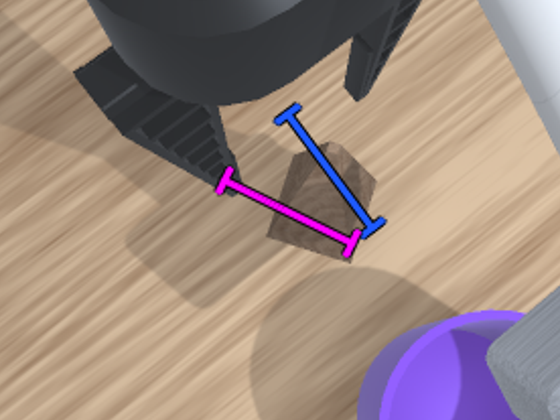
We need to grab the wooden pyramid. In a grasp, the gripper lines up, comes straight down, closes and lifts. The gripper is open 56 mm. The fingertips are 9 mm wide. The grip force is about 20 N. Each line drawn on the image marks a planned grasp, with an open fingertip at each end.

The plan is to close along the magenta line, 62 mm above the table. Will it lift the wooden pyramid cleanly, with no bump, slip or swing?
No.
